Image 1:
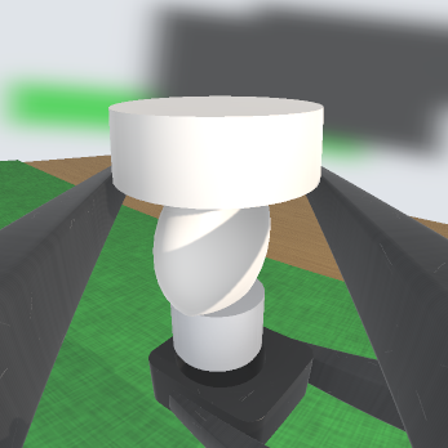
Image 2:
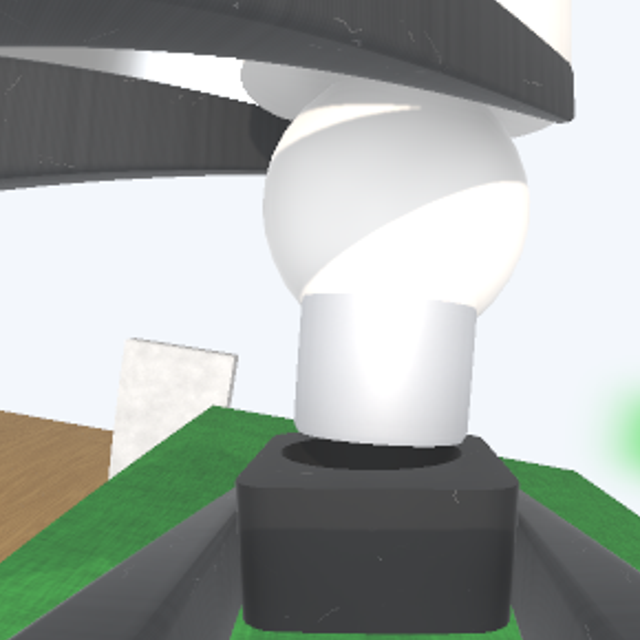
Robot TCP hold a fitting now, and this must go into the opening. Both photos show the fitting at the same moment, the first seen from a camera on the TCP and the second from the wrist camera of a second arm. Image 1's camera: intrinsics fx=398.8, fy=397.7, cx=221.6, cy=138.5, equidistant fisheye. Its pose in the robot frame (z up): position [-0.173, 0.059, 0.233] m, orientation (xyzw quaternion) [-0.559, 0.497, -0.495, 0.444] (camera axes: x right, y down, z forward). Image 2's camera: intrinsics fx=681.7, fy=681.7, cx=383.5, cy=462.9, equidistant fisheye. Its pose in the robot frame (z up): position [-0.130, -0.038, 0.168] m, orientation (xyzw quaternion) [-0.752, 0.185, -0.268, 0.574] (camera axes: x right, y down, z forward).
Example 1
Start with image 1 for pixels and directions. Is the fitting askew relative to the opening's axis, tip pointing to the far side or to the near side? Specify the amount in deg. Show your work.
Tip at (217,344)
50 mm back along its center line: (216,209)
If it were straight, that would be at (217,215)
The difference has a component of 6.4 px to the far side
At about 1.52 px/mm, that's 6.4 / 1.52 = 4.2 mm
Its tail end leans asin(4.2 / 50) = 5° that way, so its tip points to the near side
=> 5° to the near side
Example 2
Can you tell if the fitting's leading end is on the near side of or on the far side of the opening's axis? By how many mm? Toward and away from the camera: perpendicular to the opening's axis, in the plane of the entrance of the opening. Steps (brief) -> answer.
Image 1: tip at (217,344), opening at (220,353)
Image 2: tip at (379,434), opening at (371,450)
Let g be the gap along the axis, d the offset away from image 1's camera, and s the offset to the right in image 1
s ≈ -1.0 mm
In image 1 it looks 3.5 mm out along the axis: 0.69 g + 0.72 d = 3.5
In image 2 it looks 2.8 mm out along the axis: 0.98 g + 0.11 d - 0.15 s = 2.8
Solving: g = 2.4 mm, d = 2.5 mm
=> 2.5 mm to the far side
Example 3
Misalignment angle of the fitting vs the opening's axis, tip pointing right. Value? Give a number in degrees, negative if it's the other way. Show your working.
Tip at (217,344)
50 mm back along its center line: (216,209)
If it were straight, that would be at (217,215)
The difference has a component of 1.1 px left
At about 3.53 px/mm, that's 1.1 / 3.53 = 0.3 mm
Its tail end leans asin(0.3 / 50) = 0° that way
=> 0
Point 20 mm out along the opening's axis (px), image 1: (220,310)
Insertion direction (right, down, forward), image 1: [0.00, 0.97, 0.26]
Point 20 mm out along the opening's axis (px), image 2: (372,331)
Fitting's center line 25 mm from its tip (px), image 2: (390,289)
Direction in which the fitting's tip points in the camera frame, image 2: [-0.07, 0.99, 0.15]
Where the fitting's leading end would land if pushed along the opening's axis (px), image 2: (379,448)
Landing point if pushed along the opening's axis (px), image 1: (217,348)
